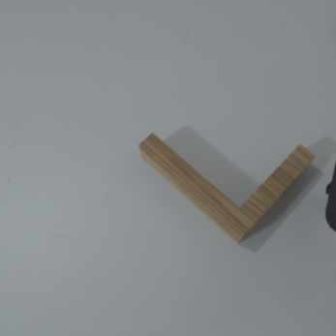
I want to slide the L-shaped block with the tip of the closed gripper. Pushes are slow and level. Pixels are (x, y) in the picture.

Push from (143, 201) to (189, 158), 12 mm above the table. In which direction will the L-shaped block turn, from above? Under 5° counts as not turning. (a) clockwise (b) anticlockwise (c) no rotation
a
